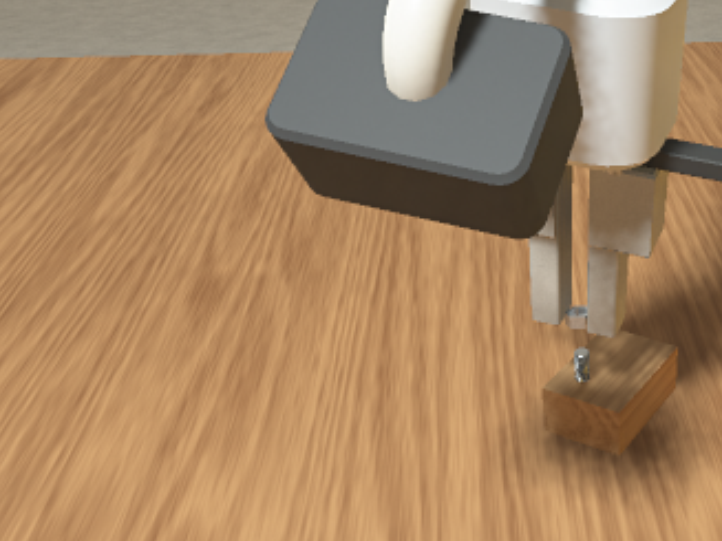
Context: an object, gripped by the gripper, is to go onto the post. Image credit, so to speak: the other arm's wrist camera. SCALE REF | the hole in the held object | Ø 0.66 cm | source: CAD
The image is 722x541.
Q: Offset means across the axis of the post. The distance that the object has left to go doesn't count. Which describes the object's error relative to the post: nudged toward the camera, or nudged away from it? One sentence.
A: It's nudged away from the camera.
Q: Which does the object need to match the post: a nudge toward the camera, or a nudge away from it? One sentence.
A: It needs a nudge toward the camera.
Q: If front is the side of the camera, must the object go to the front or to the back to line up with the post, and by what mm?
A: To the front, 2 mm.
